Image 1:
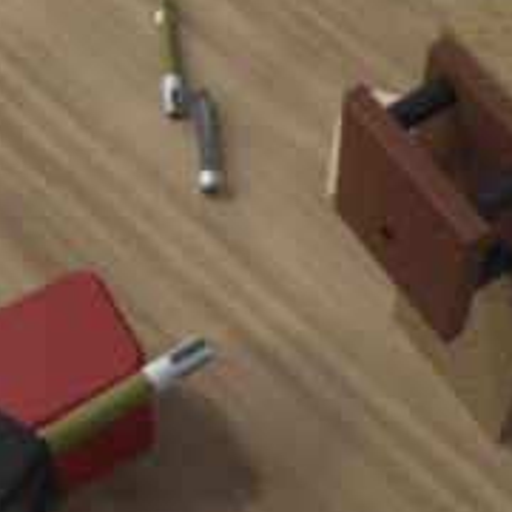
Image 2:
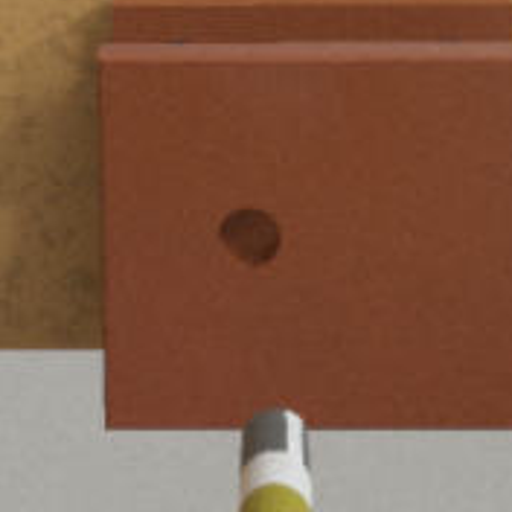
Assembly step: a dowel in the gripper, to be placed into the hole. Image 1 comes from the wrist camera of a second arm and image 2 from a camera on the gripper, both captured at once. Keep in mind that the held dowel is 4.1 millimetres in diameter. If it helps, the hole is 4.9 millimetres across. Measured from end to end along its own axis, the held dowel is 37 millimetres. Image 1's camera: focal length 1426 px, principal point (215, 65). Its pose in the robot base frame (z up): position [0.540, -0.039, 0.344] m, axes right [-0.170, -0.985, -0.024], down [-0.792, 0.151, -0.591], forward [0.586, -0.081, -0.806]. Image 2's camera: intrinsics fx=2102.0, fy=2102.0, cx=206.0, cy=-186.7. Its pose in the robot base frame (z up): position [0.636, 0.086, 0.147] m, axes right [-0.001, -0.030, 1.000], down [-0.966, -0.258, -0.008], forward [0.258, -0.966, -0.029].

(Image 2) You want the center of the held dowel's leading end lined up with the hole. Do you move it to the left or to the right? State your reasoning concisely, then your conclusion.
Tip at (274, 440), hole at (249, 238)
Gap along the axis ≈ 34.8 mm
Pushed straight in, it lands at (272, 243)
Its miss has a component of 23.3 px to the right
Scale that way ≈ 12.88 px/mm
Offset = 23.3 / 12.88 = 1.8 mm
Answer: left
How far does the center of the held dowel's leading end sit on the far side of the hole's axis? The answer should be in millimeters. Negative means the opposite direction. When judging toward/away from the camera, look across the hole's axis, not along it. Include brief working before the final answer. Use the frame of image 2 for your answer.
Image 2: tip at (274, 440), hole at (249, 238)
Image 1: tip at (205, 347), hole at (389, 237)
Let g be the gap along the axis, d the offset away from image 2's camera, and s the offset to the right in image 2
s ≈ 1.8 mm
In image 2 it looks 12.1 mm out along the axis: 0.34 g + 0.94 d - 0.02 s = 12.1
In image 1 it looks 32.0 mm out along the axis: 0.94 g - 0.13 d - 0.32 s = 32.0
Solving: g = 34.7 mm, d = 0.4 mm
Answer: +0.4
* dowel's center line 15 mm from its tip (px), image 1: (119, 399)
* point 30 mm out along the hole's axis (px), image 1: (231, 334)
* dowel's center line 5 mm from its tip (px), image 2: (275, 477)
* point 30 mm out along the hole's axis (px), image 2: (245, 400)
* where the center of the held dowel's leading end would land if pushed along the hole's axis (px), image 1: (391, 234)
